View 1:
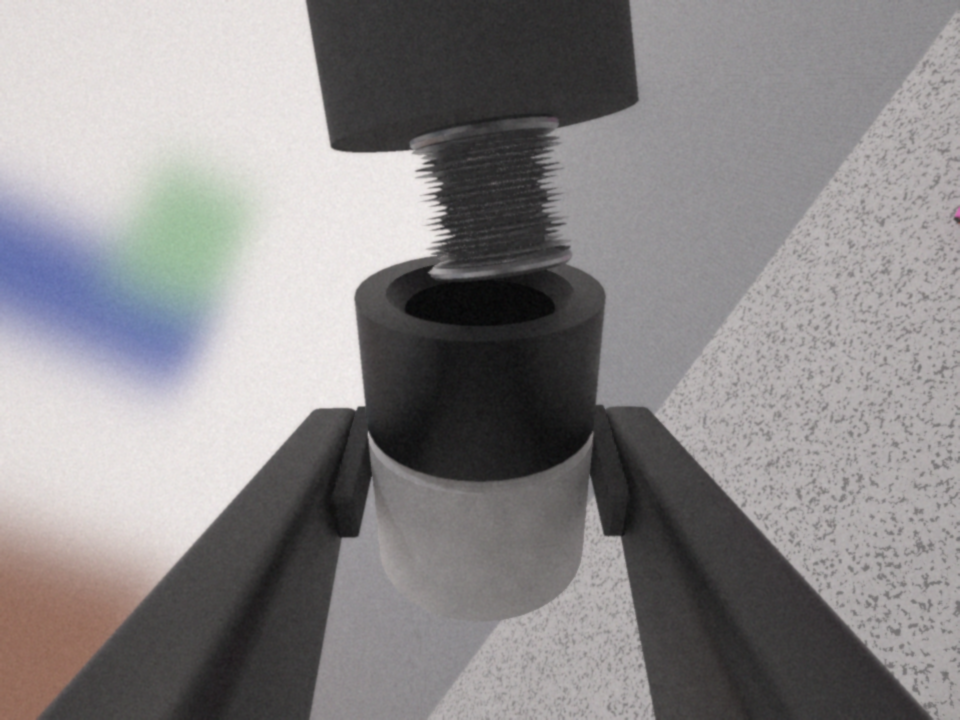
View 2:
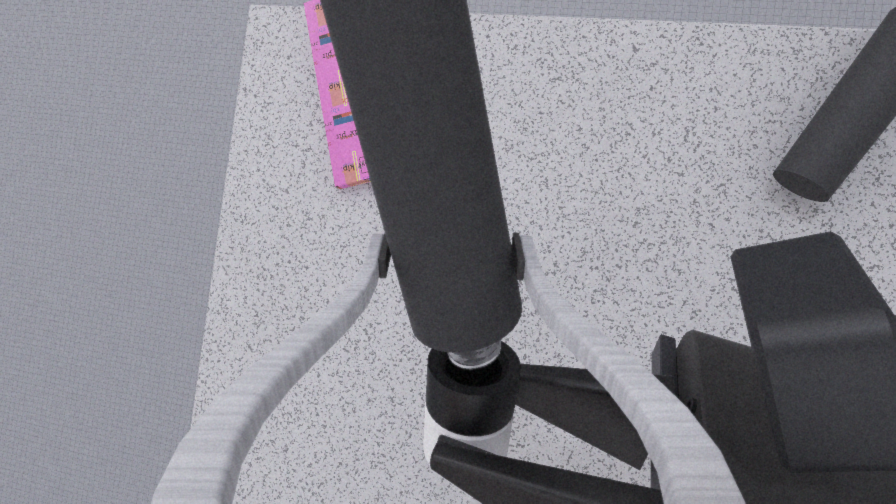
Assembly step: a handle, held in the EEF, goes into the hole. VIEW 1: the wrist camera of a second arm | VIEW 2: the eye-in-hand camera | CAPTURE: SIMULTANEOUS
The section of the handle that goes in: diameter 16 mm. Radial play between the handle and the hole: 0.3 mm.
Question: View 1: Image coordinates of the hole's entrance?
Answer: (479, 288)
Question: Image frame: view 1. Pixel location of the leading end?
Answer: (501, 269)
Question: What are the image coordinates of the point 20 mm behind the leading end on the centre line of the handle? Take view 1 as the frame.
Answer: (475, 71)
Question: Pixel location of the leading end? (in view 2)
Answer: (474, 350)
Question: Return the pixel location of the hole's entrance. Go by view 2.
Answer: (474, 361)
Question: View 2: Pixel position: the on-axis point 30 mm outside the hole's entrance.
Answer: (483, 273)
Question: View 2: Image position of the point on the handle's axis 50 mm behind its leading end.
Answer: (440, 200)
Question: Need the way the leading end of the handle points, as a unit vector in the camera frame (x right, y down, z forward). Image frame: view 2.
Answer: [0.19, 0.82, 0.53]
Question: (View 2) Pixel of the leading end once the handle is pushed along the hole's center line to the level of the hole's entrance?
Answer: (474, 356)
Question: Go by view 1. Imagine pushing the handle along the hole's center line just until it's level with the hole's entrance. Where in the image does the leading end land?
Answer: (501, 286)
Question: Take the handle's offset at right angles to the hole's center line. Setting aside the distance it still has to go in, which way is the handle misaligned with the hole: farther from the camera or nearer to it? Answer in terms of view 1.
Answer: Farther
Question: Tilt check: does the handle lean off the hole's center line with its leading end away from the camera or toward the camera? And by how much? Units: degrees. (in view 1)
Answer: toward, 12°
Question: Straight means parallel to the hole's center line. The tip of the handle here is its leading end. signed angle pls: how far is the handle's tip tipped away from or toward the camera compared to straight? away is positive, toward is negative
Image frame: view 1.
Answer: -12°
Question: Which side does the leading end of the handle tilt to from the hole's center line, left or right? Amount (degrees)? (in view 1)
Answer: right, 8°
